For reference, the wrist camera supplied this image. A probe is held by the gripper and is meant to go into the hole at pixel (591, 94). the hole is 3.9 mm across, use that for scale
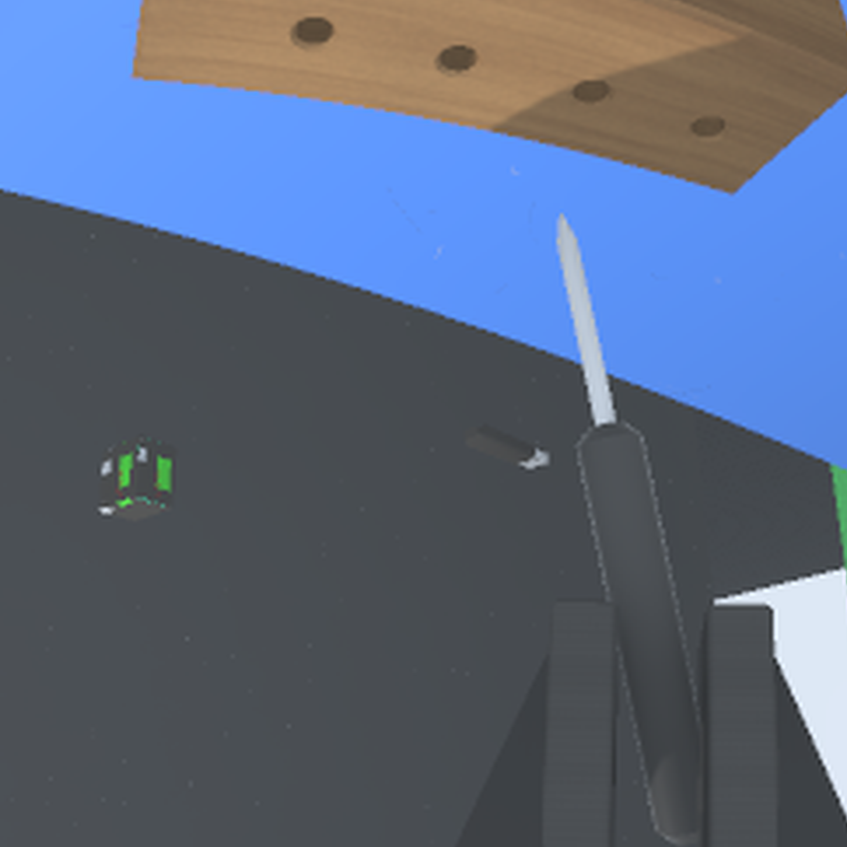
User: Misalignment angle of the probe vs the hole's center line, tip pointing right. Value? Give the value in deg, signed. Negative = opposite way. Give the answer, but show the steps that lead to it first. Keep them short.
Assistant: Tip at (561, 214)
50 mm back along its center line: (641, 598)
If it were straight, that would be at (590, 597)
The difference has a component of 52.0 px right
At about 8.63 px/mm, that's 52.0 / 8.63 = 6.0 mm
Its rear end leans asin(6.0 / 50) = 7° that way, so its tip points left
Answer: -7
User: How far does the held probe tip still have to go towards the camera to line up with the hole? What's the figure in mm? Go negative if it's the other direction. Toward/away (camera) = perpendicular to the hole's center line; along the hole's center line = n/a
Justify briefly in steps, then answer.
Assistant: Tip at (561, 214), hole at (591, 94)
Gap along the axis ≈ 1.8 mm
Pushed straight in, it lands at (560, 203)
Its miss has a component of 105.3 px farther from the camera
Scale that way ≈ 5.13 px/mm
Offset = 105.3 / 5.13 = 20.5 mm
Answer: 20.5
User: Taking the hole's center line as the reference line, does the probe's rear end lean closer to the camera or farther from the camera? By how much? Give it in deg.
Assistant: farther, 15°
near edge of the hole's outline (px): (590, 82)
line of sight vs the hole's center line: 47°
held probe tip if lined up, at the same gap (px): (592, 106)
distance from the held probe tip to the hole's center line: 21.1 mm
